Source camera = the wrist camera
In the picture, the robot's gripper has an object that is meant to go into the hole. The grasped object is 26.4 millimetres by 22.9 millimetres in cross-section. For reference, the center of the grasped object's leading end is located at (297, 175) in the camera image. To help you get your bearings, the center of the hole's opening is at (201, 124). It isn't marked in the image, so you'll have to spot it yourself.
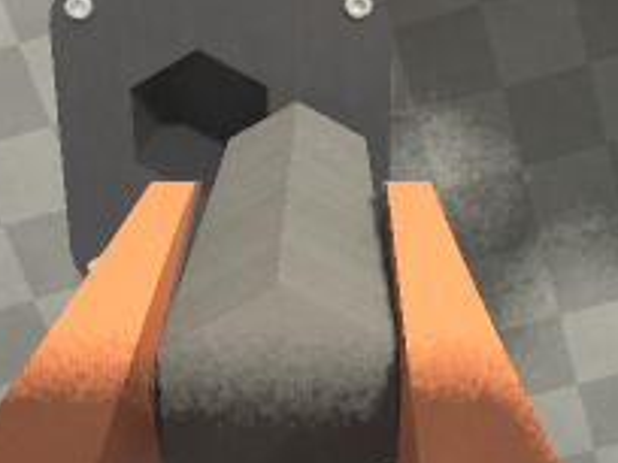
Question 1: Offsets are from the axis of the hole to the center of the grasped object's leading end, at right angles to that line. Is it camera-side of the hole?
No.
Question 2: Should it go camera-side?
Yes.
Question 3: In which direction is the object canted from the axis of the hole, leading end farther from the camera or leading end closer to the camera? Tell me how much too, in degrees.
1° farther
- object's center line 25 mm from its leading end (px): (292, 244)
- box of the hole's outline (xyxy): [130, 53, 269, 193]
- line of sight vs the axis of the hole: 22°
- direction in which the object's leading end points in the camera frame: [-0.02, -0.22, 0.98]
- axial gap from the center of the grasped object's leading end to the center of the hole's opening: 3.7 mm
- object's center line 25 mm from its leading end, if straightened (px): (289, 247)
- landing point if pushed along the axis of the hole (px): (298, 166)
